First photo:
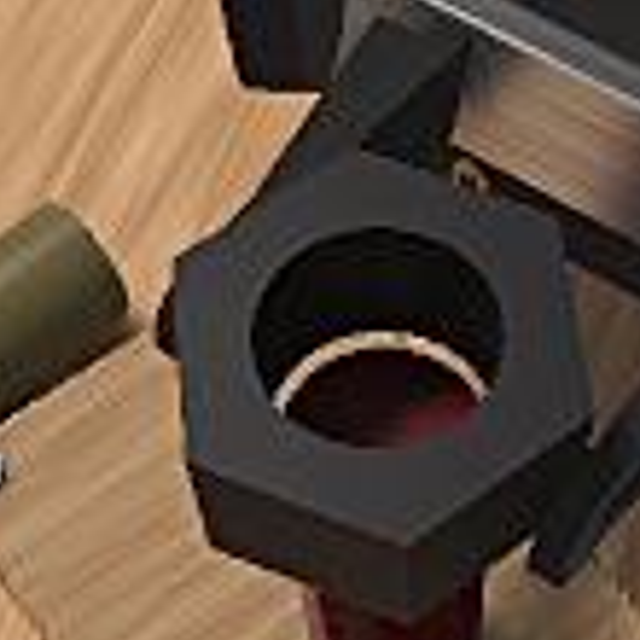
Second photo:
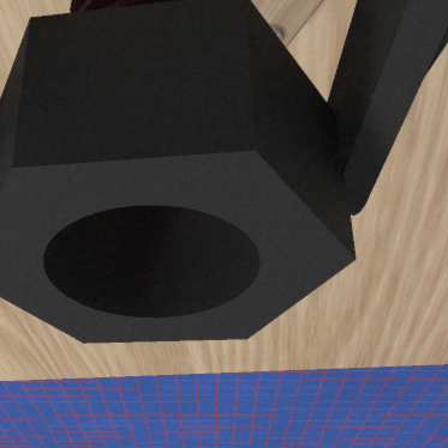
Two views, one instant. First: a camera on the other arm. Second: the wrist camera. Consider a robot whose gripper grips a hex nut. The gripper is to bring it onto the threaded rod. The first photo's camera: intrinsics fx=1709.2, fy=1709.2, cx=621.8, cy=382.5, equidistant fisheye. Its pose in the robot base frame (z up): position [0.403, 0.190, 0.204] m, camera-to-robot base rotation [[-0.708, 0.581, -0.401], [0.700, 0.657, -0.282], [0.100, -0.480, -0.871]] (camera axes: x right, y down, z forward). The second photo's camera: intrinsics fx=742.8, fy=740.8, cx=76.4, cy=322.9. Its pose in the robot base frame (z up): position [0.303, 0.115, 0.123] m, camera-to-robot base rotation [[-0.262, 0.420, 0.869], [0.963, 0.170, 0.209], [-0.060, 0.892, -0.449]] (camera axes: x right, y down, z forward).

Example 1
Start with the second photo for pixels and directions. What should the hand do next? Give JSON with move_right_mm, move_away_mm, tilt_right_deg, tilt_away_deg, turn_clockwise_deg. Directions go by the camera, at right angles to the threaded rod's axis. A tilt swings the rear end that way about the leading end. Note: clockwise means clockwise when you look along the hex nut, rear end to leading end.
{"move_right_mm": 0.0, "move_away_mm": -0.1, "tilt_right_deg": 0, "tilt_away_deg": 0, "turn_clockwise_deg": 0}
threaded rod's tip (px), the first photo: (383, 437)
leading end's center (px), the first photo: (382, 431)
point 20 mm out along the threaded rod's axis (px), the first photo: (377, 321)
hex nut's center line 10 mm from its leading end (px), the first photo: (379, 376)
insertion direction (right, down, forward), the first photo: [-0.10, 0.48, 0.87]
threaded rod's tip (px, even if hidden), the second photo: (152, 119)
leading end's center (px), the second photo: (152, 129)
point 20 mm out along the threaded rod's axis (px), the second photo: (149, 283)
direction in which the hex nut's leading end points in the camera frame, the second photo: [0.06, -0.89, 0.45]
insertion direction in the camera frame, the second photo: [0.06, -0.89, 0.45]
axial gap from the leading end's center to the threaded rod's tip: 1 mm
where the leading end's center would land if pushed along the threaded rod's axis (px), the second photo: (152, 120)
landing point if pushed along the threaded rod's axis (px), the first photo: (382, 438)
